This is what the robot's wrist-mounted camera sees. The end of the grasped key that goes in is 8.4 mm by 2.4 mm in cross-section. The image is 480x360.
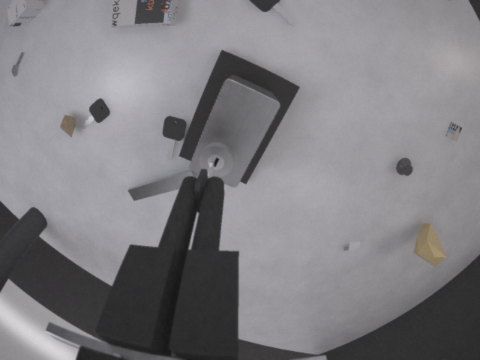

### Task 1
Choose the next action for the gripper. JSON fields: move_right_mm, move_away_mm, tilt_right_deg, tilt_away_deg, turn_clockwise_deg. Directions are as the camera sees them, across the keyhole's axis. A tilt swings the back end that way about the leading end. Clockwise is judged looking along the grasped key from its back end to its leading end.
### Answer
{"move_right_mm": 2.4, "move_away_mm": -1.8, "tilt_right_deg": 1, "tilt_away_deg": -2, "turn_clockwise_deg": 24}
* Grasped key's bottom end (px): (212, 163)
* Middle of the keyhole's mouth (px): (215, 162)
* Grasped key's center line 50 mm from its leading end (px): (200, 197)
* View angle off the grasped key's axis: 29.8 degrees
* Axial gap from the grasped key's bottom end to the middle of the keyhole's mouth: 0.0 cm
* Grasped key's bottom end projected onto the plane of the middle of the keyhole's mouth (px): (212, 163)
